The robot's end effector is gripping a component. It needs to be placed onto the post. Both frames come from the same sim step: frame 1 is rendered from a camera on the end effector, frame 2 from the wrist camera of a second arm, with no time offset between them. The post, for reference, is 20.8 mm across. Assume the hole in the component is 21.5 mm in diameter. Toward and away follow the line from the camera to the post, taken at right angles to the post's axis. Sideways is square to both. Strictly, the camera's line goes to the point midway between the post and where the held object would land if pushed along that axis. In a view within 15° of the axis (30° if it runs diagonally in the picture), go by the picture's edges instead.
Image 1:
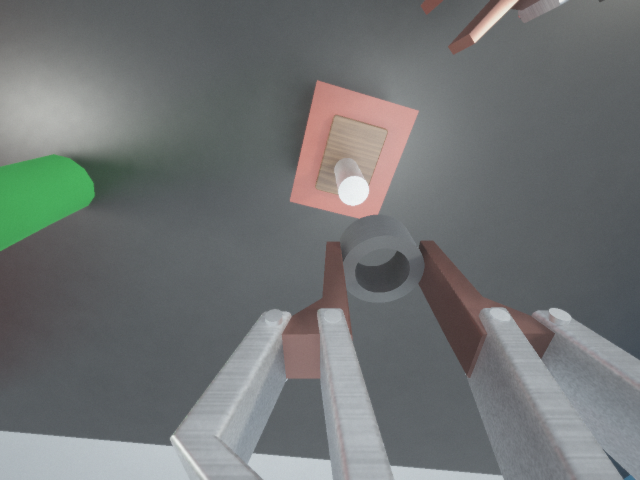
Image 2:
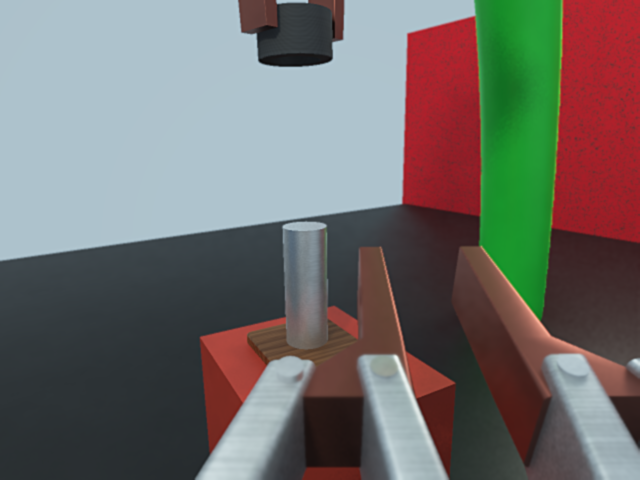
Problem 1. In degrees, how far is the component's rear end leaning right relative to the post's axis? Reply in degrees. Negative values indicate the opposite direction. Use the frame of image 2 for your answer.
-1

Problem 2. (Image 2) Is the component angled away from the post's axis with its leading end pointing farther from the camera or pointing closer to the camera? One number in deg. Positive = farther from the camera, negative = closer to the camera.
-1
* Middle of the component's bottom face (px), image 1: (374, 246)
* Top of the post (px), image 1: (353, 191)
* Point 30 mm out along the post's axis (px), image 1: (359, 207)
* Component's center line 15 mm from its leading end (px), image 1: (380, 266)
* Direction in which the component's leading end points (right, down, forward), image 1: [0.01, -0.49, 0.87]
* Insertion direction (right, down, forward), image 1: [0.01, -0.47, 0.88]
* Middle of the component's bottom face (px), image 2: (295, 60)
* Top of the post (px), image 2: (304, 226)
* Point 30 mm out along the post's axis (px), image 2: (303, 161)
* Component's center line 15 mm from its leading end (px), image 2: (294, 23)
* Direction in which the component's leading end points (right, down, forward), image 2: [0.03, 0.98, 0.22]
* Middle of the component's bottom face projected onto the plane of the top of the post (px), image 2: (299, 225)
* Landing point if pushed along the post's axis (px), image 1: (355, 193)
